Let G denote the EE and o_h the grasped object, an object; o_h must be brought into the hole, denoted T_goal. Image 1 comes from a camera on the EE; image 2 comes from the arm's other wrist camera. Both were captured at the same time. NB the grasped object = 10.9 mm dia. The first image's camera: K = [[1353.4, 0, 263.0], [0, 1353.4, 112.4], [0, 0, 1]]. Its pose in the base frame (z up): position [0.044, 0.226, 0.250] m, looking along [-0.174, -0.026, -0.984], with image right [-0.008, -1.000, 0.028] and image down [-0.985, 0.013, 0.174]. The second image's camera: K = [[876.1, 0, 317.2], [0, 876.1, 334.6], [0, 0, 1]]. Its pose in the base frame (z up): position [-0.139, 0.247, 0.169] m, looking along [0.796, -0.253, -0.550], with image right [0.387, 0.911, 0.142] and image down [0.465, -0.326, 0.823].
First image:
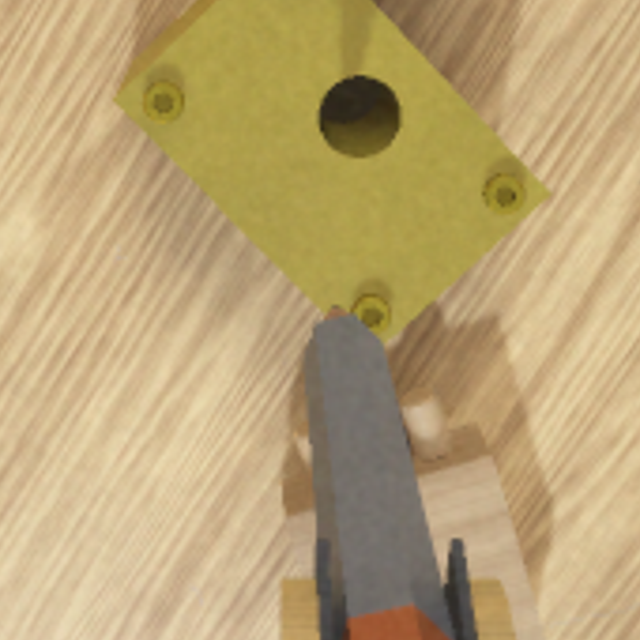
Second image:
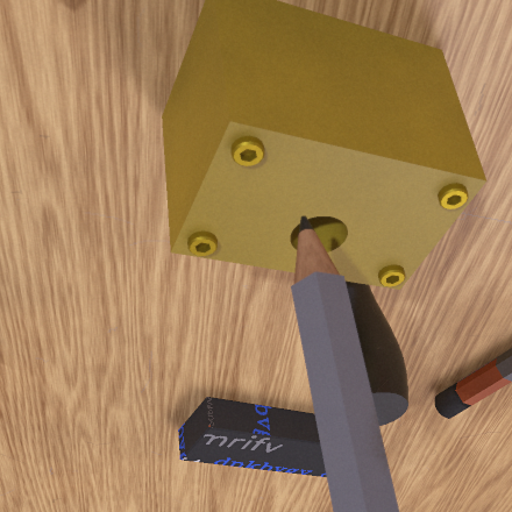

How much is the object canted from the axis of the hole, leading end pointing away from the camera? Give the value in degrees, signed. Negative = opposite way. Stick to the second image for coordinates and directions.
+1
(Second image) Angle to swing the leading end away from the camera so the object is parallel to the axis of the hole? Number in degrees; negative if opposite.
-1
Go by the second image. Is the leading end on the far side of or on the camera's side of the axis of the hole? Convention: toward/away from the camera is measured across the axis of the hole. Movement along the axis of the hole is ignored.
Camera's side
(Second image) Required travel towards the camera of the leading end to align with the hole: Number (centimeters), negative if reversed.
-2.59
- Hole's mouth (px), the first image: [359, 117]
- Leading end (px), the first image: [335, 308]
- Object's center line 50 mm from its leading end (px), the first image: [359, 455]
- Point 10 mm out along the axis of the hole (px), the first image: [366, 129]
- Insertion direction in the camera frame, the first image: [-0.03, -0.17, 0.98]
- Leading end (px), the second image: [303, 217]
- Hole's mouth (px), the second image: [319, 235]
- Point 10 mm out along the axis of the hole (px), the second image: [325, 271]
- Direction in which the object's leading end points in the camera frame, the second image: [-0.16, -0.81, 0.56]
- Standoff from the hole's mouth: 1.64 cm
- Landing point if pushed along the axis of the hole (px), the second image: [292, 155]
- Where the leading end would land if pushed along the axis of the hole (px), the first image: [327, 275]
